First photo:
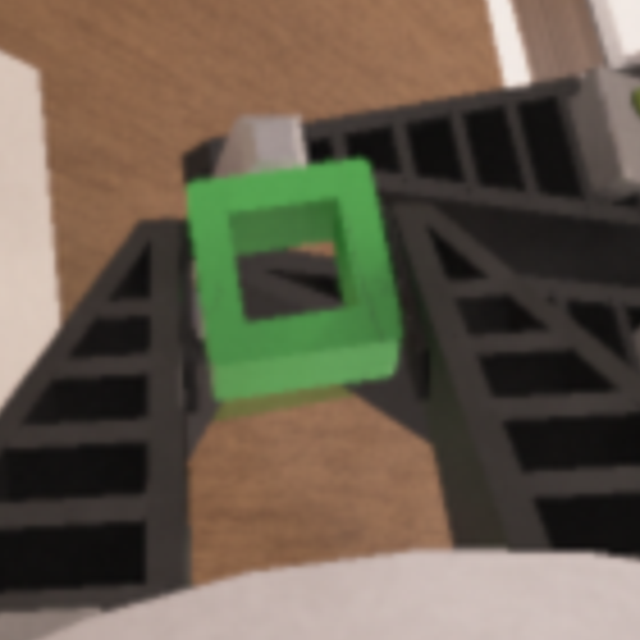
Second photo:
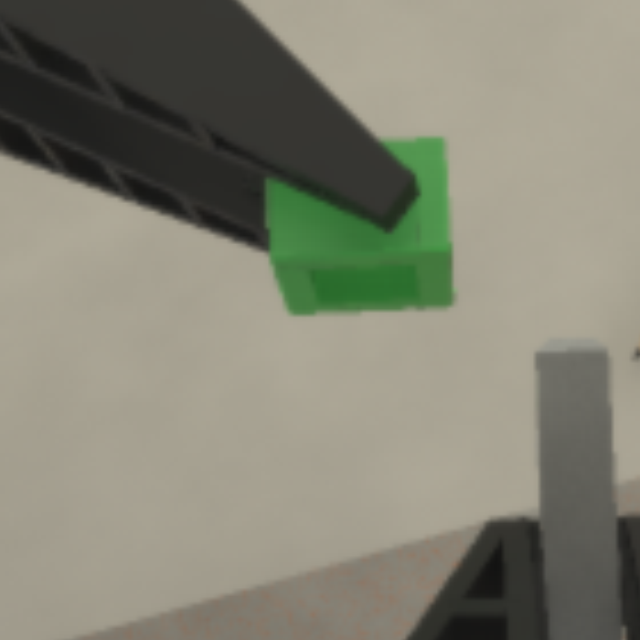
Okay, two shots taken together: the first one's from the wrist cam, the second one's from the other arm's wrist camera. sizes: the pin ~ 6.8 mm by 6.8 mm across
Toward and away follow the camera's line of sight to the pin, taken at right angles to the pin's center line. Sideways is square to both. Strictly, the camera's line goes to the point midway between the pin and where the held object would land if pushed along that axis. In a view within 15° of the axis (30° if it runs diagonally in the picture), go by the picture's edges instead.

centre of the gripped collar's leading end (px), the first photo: (289, 300)
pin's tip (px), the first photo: (274, 140)
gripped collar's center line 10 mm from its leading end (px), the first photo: (291, 264)
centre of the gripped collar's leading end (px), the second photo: (365, 284)
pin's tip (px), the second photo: (570, 340)
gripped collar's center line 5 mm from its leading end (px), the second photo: (364, 236)
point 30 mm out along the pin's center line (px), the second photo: (557, 33)
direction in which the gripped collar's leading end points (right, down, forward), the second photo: [0.05, 0.92, -0.38]
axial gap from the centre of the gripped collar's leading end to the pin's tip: 0.6 cm
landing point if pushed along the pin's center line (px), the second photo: (366, 350)
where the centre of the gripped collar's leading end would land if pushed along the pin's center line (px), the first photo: (275, 323)
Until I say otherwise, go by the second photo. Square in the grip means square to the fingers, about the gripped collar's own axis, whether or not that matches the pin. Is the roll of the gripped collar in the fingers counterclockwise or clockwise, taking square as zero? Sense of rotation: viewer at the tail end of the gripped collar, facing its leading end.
counterclockwise
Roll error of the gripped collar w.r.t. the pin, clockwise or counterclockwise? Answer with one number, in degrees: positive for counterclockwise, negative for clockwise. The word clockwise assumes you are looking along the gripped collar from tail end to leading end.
1
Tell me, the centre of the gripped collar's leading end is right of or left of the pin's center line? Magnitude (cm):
1.9 cm left
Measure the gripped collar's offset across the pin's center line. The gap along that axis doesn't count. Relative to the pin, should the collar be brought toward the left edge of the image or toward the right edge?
It should be brought toward the right edge.
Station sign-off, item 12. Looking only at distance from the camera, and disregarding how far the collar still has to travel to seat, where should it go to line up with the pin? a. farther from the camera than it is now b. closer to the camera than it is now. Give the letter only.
b
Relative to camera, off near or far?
Far
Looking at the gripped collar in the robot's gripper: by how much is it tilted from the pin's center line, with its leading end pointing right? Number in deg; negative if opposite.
1
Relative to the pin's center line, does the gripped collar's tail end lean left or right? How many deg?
1° left
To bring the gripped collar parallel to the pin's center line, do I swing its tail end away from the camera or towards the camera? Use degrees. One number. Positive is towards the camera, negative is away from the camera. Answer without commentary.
11
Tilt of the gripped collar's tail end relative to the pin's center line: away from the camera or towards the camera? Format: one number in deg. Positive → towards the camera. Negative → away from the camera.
-11
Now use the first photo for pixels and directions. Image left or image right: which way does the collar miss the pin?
Image right
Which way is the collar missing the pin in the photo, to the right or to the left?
It's missing it to the right.
